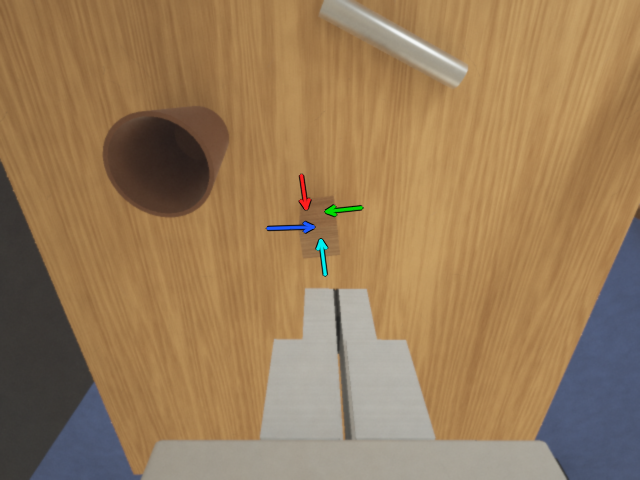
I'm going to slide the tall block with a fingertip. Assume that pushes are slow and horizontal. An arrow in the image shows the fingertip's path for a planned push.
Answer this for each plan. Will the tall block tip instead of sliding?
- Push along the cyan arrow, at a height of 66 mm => Yes.
